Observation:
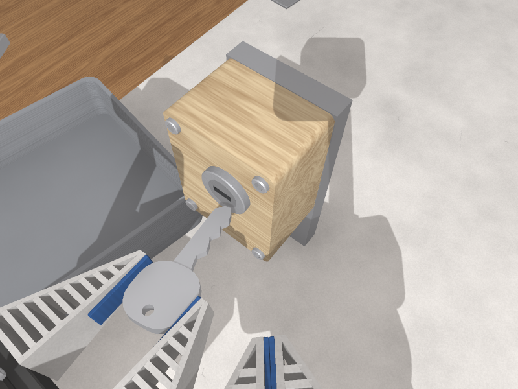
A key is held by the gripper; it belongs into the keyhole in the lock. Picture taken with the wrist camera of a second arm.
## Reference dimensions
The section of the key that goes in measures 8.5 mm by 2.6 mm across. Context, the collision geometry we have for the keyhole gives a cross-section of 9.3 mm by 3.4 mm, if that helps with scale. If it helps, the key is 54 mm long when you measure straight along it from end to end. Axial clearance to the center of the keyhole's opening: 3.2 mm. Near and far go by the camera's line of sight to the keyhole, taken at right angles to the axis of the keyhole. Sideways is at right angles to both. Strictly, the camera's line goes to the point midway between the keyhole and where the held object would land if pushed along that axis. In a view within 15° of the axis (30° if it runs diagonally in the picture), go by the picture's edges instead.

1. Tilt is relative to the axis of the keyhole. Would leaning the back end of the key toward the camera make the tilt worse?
Yes
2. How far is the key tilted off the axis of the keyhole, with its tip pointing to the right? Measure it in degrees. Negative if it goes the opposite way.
-5
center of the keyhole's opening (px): (222, 193)
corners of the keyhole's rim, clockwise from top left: (213, 185), (231, 197), (231, 202), (213, 189)
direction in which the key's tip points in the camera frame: [0.49, -0.66, 0.57]
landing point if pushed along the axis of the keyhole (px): (233, 203)
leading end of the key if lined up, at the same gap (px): (216, 199)
